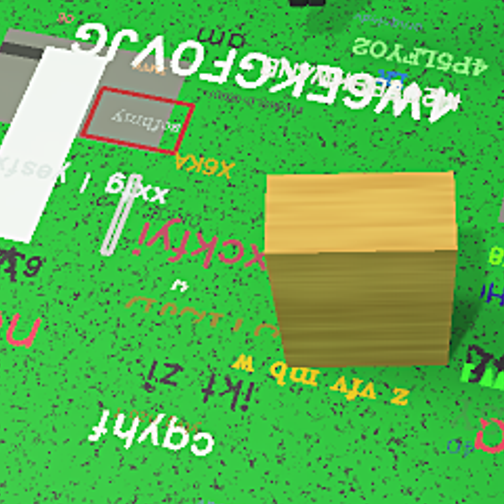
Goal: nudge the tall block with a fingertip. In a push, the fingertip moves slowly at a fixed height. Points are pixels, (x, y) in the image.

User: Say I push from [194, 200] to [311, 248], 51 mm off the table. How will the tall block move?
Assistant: It slides along with almost no turn.
